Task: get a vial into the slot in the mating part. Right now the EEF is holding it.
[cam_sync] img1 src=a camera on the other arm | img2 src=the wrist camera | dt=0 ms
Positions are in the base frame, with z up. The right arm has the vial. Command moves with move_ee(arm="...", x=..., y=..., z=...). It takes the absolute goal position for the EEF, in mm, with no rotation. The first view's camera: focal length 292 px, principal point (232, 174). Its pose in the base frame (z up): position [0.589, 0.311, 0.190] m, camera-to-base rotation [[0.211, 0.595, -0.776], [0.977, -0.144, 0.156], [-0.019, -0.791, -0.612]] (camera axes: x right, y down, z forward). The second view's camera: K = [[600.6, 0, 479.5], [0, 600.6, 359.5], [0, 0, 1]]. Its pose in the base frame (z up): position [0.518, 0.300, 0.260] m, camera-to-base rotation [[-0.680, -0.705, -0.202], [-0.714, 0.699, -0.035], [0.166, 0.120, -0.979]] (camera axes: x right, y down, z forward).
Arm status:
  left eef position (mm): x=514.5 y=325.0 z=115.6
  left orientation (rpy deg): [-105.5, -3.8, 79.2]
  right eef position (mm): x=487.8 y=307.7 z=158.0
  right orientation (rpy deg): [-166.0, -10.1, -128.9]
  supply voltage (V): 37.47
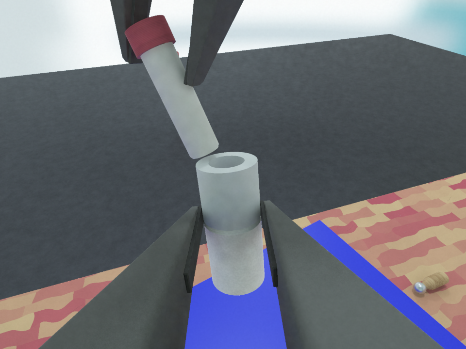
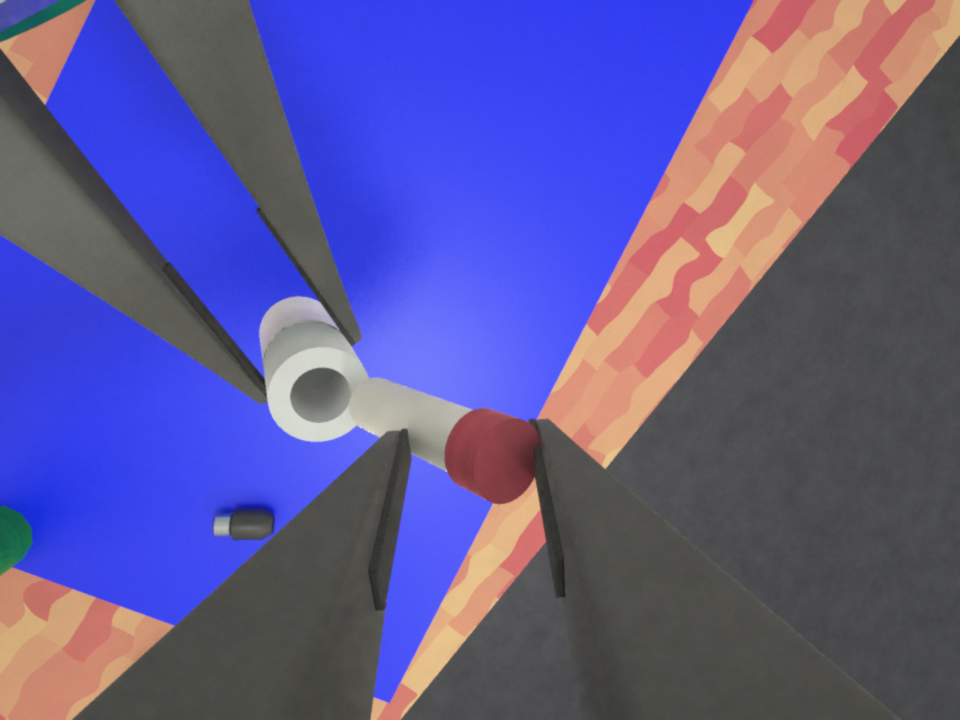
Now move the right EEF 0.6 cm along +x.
move_ee(arm="right", x=493.8, y=307.7, z=158.0)
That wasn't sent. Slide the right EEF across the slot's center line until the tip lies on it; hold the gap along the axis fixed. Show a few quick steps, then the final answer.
Now at x=487.8 y=307.7 z=158.0
Move by x=8.0 y=6.0 z=2.4
x: 487.8 + 8.0 = 495.8
y: 307.7 + 6.0 = 313.7
z: 158.0 + 2.4 = 160.4
=> move_ee(arm="right", x=495.8, y=313.7, z=160.4)
